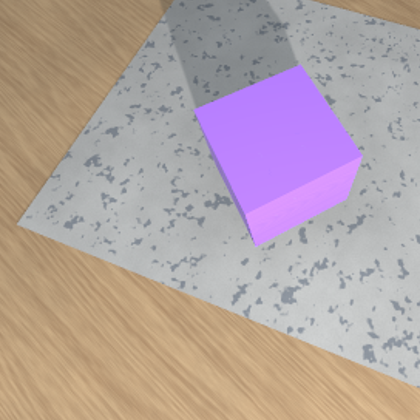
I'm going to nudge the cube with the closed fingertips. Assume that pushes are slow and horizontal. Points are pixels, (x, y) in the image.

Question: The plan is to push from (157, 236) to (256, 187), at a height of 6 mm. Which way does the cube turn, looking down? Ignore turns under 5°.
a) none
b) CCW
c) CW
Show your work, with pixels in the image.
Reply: In the image, it goes mostly right.
The center of mass is at (277, 158). Projected to the push's height, it's at (278, 176).
The push's line passes through the center of mass.
Pushing right, through the center of mass, slides it with almost no turn.
Answer: a
